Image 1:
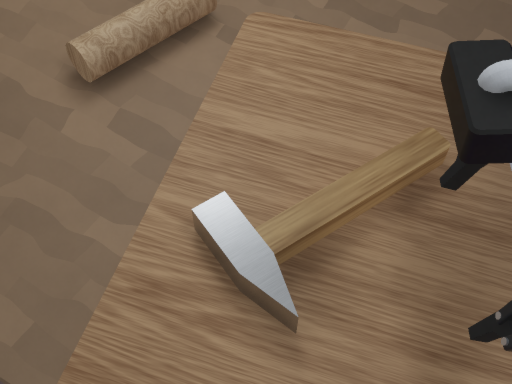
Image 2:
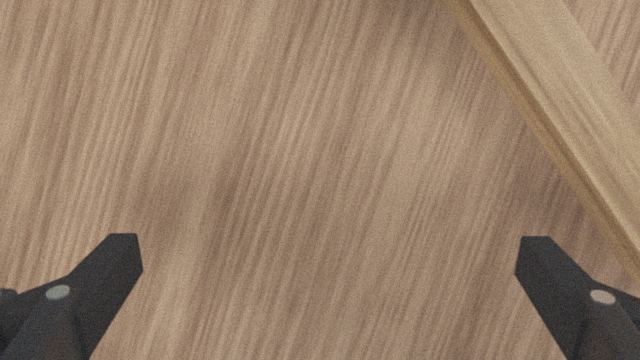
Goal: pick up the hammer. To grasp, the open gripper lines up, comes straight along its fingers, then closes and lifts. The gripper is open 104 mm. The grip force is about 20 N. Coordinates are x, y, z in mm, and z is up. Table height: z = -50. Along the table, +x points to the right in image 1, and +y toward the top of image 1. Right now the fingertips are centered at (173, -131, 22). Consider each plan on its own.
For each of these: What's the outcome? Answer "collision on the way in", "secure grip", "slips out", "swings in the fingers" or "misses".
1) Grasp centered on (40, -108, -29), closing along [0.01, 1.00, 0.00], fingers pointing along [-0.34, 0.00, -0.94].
slips out
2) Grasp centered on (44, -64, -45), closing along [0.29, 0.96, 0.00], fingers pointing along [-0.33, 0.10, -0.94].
collision on the way in
